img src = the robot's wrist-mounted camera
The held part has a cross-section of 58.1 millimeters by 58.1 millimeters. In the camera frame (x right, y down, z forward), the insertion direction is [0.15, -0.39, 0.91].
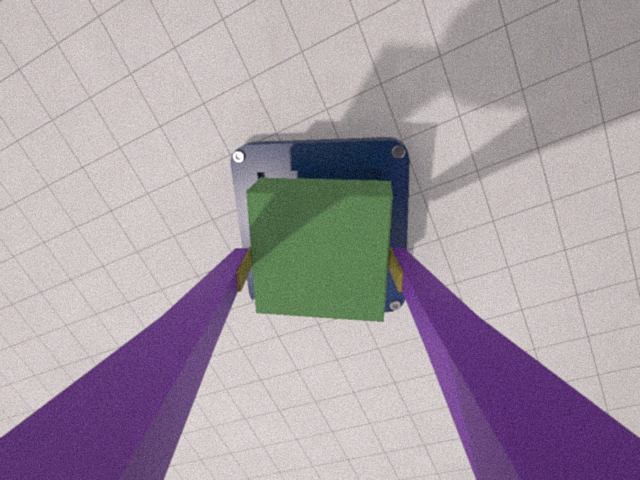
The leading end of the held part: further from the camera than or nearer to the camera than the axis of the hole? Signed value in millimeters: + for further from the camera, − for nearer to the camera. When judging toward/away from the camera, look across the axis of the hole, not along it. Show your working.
Leading end at (324,238), hole at (321,229)
Gap along the axis ≈ 23.5 mm
Pushed straight in, it lands at (330,221)
Its miss has a component of 10.3 px nearer to the camera
Scale that way ≈ 1.74 px/mm
Offset = 10.3 / 1.74 = 5.9 mm
=> -5.9

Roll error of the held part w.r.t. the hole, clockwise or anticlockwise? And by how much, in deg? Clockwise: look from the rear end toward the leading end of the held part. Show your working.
Across its leading end, its midline runs from (266,236) to (384,241)
Matched to the hole, that would run from (266,239) to (385,238)
So it's rolled about 3° clockwise
=> Clockwise, 3°

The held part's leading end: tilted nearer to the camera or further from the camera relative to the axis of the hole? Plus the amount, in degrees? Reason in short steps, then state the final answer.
If it were straight, the held part would be seen about 24° from end-on
It's seen about 24° from end-on
Its rear end leans 24 - 24 = 0°
=> 0°

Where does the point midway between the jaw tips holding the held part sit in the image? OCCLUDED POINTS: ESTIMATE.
(320,254)

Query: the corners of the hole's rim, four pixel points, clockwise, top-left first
(256,171), (381,169), (380,282), (269,280)

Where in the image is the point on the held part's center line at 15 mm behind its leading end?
(320,252)

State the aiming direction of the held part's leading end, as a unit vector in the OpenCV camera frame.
[0.13, -0.39, 0.91]

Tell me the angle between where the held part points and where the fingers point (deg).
8°

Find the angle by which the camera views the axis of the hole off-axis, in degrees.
23°

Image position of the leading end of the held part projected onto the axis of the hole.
(314,247)

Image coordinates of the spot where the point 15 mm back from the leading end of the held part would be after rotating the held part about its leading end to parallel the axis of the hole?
(319,252)
